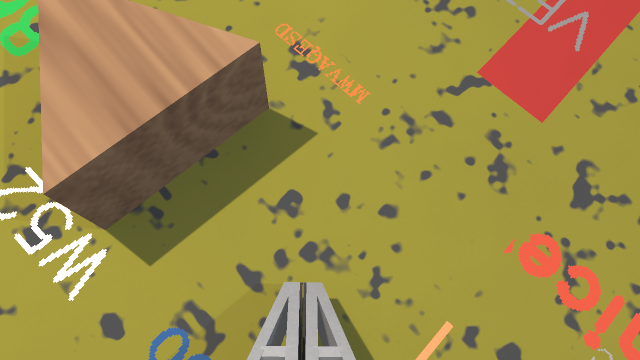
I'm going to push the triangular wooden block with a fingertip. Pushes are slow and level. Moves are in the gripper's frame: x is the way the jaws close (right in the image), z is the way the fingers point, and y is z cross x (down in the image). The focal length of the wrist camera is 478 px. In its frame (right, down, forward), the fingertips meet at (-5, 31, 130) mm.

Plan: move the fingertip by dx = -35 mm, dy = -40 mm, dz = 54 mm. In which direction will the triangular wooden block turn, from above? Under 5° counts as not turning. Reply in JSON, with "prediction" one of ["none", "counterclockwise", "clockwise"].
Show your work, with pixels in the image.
The push goes from (302, 295) to (195, 76).
In the image, it goes mostly up.
The center of mass is at (138, 97). Projected to the push's height, it's at (150, 116).
The push's line passes right of the center of mass.
Pushing up, right of the center of mass, turns it counterclockwise.
Answer: {"prediction": "counterclockwise"}
